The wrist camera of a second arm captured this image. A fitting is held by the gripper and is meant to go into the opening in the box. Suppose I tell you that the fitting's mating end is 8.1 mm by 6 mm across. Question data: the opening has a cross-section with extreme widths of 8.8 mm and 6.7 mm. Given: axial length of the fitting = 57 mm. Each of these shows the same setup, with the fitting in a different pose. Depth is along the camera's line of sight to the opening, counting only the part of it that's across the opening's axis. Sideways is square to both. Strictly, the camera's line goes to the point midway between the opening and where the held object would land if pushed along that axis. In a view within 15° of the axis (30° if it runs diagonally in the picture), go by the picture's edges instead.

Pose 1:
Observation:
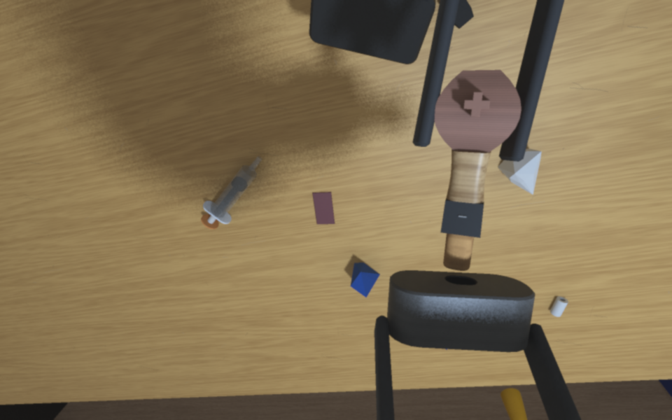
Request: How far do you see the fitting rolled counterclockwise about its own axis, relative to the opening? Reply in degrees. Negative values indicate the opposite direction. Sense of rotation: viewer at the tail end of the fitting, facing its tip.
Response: -19
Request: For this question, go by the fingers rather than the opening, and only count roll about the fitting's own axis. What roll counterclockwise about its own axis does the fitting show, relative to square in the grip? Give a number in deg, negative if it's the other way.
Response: -18
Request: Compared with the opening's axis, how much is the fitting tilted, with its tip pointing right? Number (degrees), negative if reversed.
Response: -1
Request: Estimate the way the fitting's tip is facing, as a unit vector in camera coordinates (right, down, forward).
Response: [-0.01, 0.95, 0.33]
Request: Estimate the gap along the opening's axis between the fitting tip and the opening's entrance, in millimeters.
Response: 2.4

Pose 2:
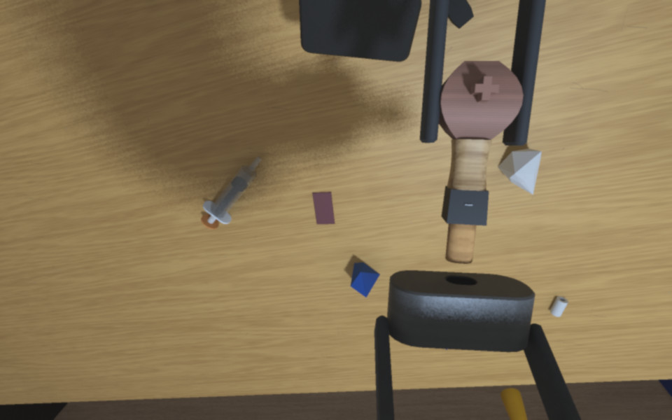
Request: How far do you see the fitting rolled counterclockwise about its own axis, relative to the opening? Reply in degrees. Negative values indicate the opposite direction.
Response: -6
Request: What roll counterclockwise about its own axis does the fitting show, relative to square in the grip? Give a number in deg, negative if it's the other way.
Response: -6
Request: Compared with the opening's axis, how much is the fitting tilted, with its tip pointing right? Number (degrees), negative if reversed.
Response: 0
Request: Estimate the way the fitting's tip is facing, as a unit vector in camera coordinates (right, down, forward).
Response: [-0.03, 0.98, 0.19]
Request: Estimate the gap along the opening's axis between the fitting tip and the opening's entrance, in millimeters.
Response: 4.9

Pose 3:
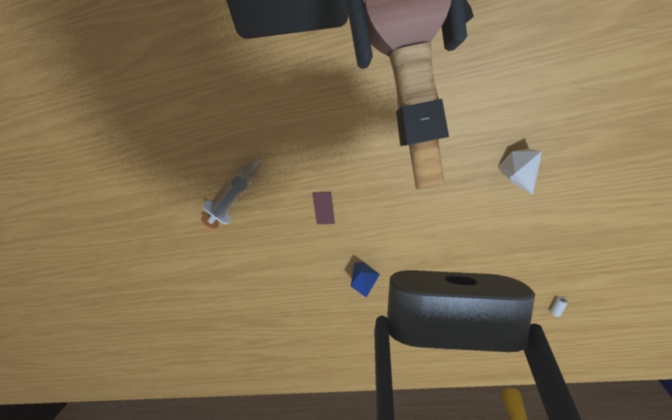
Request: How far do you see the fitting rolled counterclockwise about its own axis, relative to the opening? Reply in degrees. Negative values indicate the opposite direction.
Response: 2
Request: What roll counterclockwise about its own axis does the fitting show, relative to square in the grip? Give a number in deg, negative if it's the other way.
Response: 0
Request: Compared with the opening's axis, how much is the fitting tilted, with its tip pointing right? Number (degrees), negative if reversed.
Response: 13
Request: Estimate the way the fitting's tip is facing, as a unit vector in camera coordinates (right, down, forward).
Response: [0.19, 0.97, 0.17]
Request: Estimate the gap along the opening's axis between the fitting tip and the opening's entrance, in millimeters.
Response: 28.1

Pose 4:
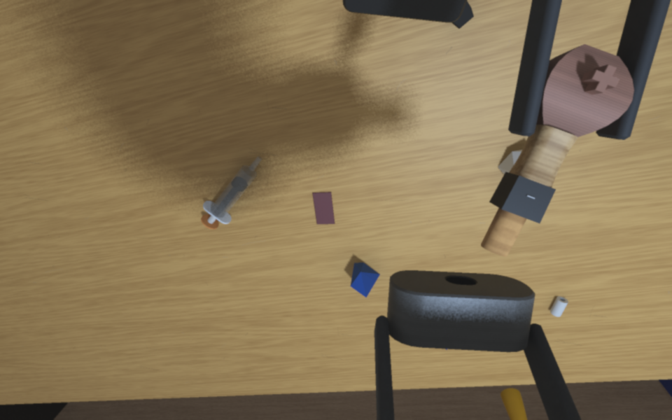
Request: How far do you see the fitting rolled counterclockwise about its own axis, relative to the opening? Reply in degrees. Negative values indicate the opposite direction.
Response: -3
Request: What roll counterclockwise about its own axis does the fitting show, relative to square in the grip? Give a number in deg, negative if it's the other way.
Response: -4
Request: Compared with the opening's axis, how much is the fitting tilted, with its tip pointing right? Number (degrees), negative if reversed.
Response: -18
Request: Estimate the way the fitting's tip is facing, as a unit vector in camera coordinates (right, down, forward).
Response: [-0.34, 0.91, 0.24]
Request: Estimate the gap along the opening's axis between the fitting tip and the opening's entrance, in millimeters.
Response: 9.6
